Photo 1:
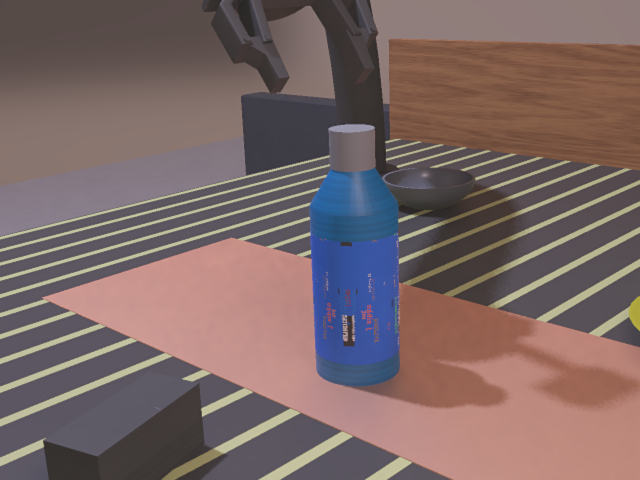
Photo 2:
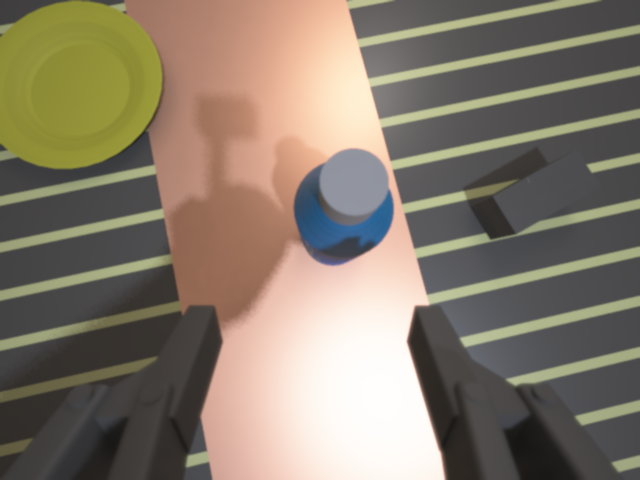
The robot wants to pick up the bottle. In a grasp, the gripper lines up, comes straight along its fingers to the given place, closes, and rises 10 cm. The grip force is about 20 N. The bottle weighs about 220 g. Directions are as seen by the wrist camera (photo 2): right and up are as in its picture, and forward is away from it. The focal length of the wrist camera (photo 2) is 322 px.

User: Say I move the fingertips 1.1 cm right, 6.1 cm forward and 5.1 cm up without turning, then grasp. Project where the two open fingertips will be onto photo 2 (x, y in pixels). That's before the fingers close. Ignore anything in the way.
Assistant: (280, 190) and (398, 190)

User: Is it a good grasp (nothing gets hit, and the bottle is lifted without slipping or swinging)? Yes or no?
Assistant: Yes

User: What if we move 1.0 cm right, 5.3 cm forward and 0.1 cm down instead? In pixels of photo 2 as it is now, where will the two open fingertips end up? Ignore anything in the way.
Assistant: (275, 297) and (399, 297)

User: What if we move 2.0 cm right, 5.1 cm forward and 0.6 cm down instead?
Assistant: (297, 309) and (422, 308)

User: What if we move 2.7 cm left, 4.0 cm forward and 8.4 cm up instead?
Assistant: (185, 106) and (321, 108)
